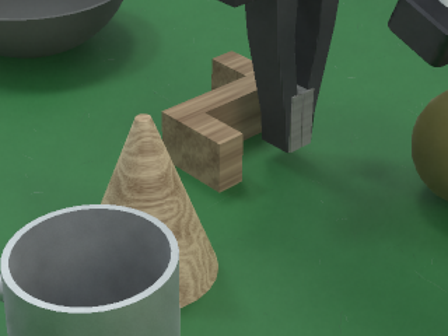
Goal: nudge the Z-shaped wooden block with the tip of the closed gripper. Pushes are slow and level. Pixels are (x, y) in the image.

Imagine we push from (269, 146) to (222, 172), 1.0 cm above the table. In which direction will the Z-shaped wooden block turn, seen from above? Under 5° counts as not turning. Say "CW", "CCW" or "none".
CW
